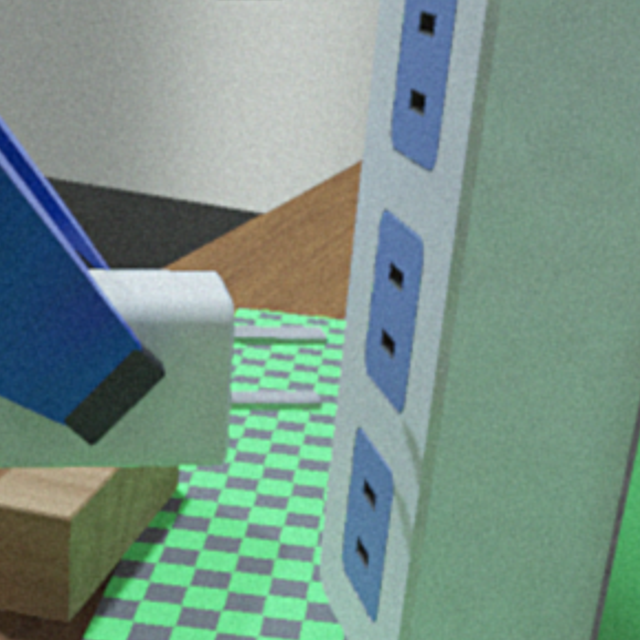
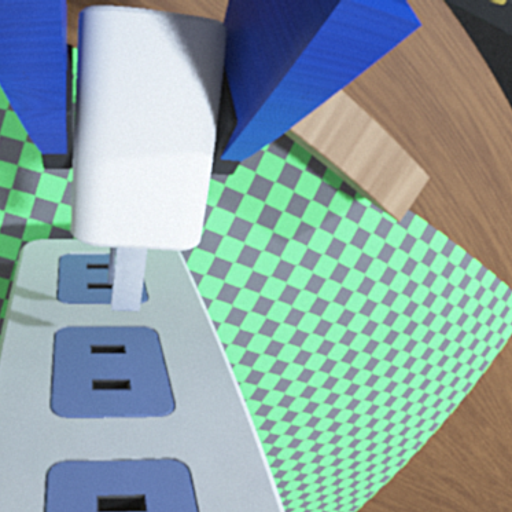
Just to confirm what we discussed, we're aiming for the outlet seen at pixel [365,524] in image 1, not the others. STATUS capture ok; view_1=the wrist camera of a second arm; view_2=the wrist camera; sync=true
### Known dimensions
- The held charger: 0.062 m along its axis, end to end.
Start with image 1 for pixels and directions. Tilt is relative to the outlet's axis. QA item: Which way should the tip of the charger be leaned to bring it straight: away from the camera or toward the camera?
The tip should be leaned 3° away from the camera.
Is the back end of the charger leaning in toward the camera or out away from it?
away
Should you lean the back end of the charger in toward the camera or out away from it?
toward
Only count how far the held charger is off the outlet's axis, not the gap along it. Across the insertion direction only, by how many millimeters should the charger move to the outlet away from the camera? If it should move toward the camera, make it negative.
+9.3 mm
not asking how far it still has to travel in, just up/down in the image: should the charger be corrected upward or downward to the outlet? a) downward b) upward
a
